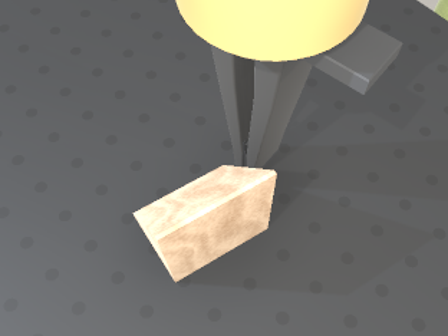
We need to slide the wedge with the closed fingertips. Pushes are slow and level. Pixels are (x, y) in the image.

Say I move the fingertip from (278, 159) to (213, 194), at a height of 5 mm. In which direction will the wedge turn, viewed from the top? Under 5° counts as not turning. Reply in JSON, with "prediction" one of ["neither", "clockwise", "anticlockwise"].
{"prediction": "anticlockwise"}
